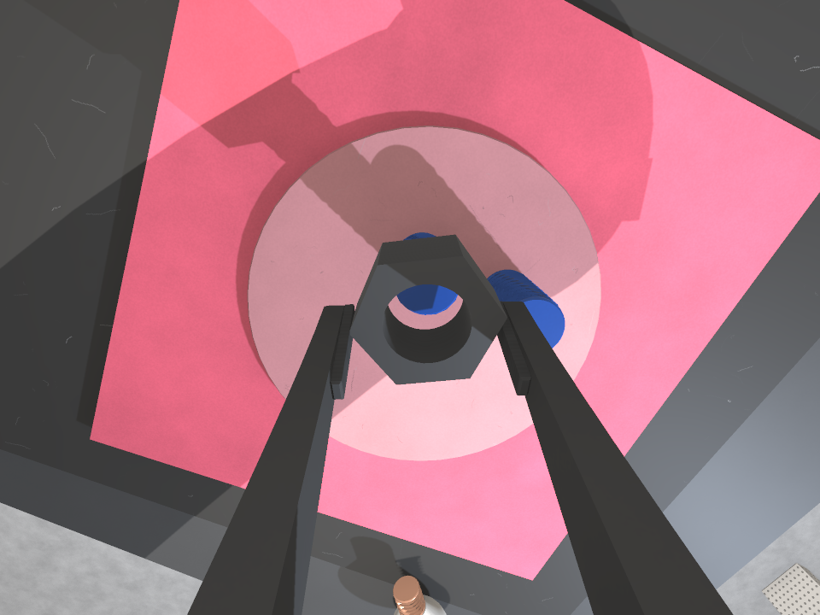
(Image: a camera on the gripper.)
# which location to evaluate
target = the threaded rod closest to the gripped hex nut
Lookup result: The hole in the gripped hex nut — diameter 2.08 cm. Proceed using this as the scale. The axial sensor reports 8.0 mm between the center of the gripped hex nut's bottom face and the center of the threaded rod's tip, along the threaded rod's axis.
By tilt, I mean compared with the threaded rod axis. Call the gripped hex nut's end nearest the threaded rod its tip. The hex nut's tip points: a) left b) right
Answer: b
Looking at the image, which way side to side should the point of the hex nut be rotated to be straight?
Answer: Left
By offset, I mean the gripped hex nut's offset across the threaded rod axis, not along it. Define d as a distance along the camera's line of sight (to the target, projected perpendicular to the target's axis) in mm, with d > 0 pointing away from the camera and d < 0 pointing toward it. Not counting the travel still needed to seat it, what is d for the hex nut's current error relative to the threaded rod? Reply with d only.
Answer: 0.6
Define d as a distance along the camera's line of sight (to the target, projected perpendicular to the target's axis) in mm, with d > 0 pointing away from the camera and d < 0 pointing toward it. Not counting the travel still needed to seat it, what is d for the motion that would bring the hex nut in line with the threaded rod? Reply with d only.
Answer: -0.6
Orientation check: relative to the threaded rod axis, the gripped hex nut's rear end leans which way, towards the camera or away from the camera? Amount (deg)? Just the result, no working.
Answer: 6° away
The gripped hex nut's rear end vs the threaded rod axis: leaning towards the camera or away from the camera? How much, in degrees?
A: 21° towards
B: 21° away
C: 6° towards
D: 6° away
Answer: D
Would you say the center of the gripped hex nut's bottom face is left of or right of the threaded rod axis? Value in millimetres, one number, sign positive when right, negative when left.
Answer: -1.3
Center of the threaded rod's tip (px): (427, 284)
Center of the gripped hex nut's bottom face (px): (424, 295)
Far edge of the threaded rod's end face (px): (433, 313)
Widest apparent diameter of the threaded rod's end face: 63 px
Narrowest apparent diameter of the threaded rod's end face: 60 px
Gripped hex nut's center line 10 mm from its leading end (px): (426, 312)
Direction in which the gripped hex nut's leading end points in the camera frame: [0.02, -0.44, 0.90]
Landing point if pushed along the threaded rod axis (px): (423, 287)
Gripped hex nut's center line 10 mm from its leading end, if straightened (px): (427, 307)
